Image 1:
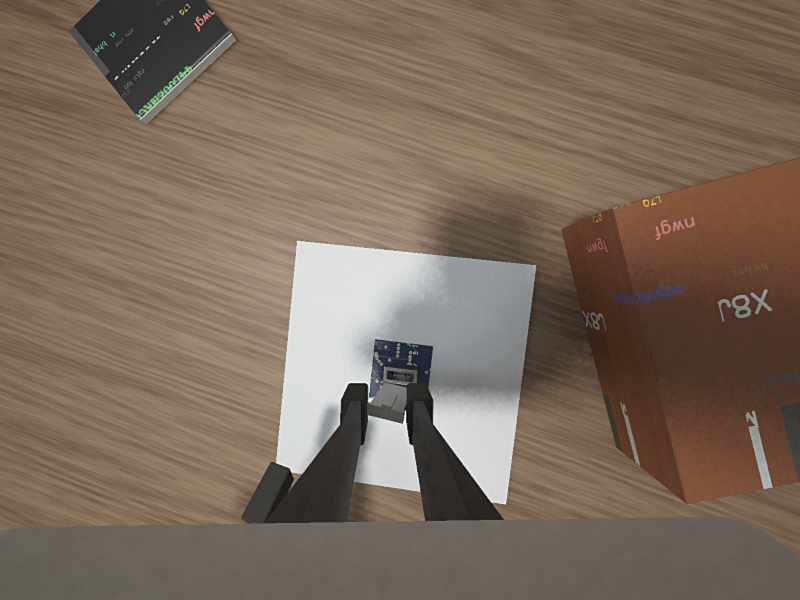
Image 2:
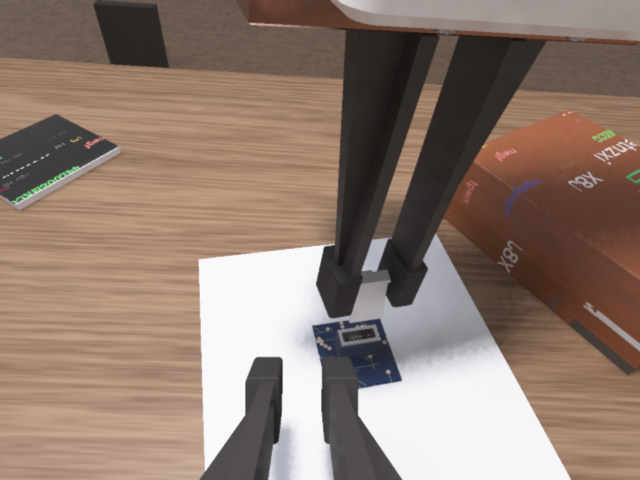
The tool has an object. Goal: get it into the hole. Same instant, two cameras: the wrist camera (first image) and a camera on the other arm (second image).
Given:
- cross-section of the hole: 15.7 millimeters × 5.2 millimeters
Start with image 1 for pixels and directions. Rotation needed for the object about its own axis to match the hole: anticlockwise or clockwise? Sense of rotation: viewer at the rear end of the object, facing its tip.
anticlockwise
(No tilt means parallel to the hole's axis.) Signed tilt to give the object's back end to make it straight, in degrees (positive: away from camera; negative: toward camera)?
-3°
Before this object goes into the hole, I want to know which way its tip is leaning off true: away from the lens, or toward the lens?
Toward the lens
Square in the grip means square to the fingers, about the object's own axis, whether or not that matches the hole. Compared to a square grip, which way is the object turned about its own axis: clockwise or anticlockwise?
clockwise
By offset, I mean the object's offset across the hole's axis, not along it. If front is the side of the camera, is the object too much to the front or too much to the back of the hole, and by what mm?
Too much to the back, 1.7 mm.
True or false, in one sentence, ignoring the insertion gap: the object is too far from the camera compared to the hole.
True, it is too far from the camera.
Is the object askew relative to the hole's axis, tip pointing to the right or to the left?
right
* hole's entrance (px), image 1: [400, 376]
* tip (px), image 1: [397, 389]
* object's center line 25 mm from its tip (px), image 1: [387, 409]
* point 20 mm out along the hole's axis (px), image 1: [397, 387]
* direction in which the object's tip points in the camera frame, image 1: [0.17, -0.06, 0.98]
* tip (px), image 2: [364, 316]
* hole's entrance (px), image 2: [358, 335]
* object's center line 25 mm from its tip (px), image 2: [367, 284]
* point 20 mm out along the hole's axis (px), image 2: [364, 310]
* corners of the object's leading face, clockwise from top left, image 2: [347, 314], [380, 309], [382, 318], [349, 323]
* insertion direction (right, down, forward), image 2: [-0.06, 0.69, 0.72]
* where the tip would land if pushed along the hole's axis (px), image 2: [359, 338]
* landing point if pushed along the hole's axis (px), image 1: [399, 379]
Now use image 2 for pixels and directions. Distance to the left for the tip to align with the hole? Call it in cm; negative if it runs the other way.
0.08
